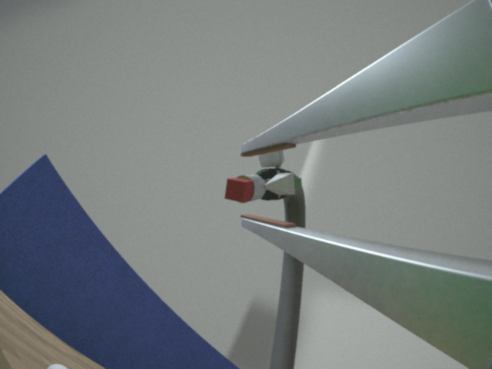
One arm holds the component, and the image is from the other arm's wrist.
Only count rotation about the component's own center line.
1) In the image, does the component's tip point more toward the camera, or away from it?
toward
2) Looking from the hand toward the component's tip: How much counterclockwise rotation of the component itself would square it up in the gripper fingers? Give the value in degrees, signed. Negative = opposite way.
-12
